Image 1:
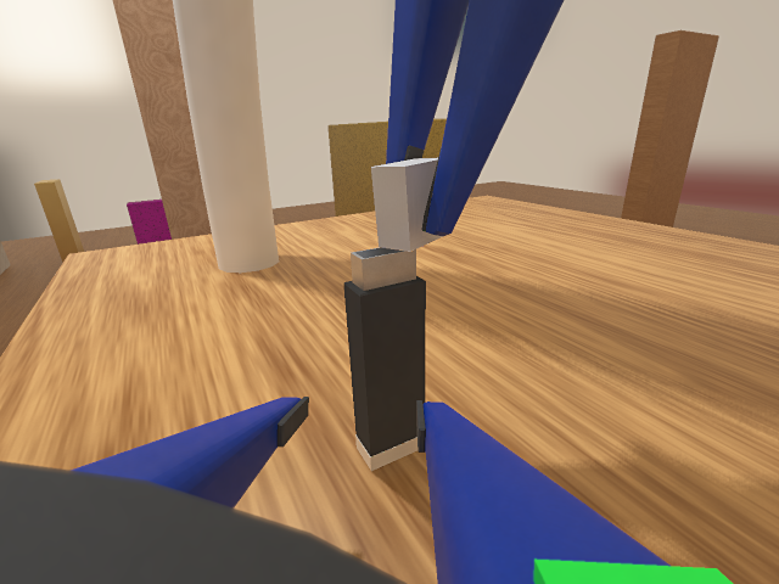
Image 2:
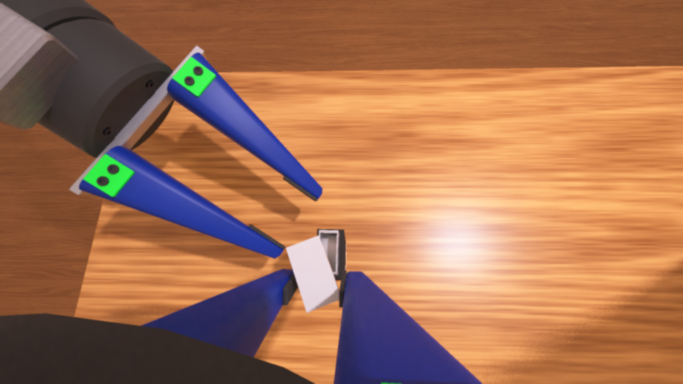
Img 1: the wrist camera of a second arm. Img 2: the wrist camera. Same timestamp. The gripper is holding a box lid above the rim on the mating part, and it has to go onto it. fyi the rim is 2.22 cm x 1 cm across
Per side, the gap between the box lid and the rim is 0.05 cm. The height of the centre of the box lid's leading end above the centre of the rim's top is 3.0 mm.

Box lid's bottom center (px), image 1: x=416, y=240
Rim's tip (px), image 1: x=383, y=250
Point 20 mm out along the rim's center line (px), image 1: x=381, y=195
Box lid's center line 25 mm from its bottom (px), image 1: x=411, y=170
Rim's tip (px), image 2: x=327, y=251
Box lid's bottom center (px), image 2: x=318, y=275
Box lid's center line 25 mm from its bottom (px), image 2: x=313, y=273
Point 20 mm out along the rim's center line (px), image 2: x=324, y=248
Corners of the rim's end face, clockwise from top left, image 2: x=319, y=230, x=338, y=230, x=336, y=274, x=316, y=274
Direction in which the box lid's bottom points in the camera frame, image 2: [0.00, 0.32, 0.95]
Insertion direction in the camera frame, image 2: [0.03, 0.28, 0.96]
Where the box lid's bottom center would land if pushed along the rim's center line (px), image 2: x=319, y=276
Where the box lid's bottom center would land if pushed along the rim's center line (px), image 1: x=416, y=248

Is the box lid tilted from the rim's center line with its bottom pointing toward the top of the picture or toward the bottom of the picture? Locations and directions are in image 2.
Down

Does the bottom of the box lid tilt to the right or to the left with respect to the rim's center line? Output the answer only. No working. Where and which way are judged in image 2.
Left

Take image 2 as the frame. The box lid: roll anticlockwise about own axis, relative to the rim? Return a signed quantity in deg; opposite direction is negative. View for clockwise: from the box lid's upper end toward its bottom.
23

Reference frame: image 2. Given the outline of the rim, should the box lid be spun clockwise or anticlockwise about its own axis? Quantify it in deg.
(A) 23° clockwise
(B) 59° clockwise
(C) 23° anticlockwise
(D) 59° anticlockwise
A

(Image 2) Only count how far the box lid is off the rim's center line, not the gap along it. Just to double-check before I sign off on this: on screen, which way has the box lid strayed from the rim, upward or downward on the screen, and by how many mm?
Downward, 12 mm

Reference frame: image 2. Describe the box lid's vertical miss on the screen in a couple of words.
Too far down

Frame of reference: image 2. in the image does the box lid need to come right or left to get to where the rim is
right

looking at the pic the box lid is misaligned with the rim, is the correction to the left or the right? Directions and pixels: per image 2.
to the right

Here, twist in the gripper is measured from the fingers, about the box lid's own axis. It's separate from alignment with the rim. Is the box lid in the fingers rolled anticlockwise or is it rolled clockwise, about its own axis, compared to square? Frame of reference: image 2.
Anticlockwise
